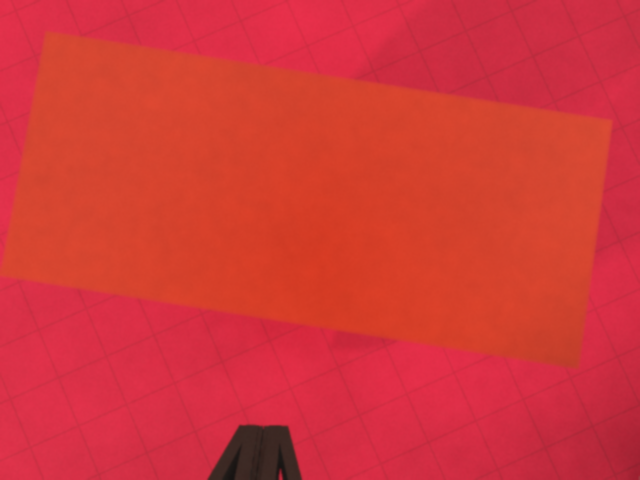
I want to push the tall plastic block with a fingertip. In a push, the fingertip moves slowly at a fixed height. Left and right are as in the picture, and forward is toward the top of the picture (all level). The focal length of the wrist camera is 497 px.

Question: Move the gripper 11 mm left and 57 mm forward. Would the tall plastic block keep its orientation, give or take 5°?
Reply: No.
